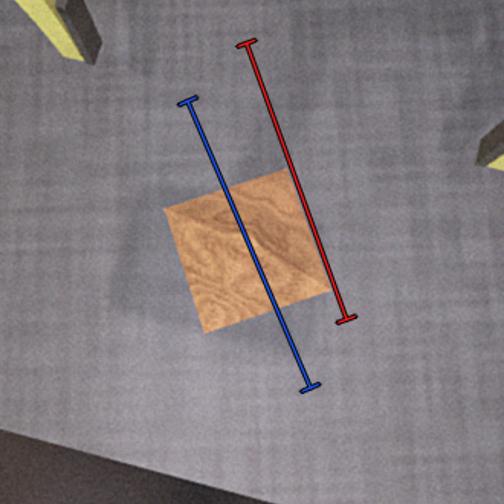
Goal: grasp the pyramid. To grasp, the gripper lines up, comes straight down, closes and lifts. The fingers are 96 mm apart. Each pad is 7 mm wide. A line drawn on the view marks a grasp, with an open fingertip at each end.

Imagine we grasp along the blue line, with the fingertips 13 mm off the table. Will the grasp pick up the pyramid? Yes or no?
No
